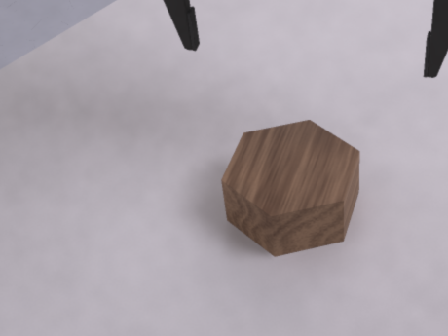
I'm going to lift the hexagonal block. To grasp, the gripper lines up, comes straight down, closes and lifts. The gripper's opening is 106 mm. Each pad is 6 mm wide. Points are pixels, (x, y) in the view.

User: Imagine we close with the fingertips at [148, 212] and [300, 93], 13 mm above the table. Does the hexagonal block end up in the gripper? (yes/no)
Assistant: no
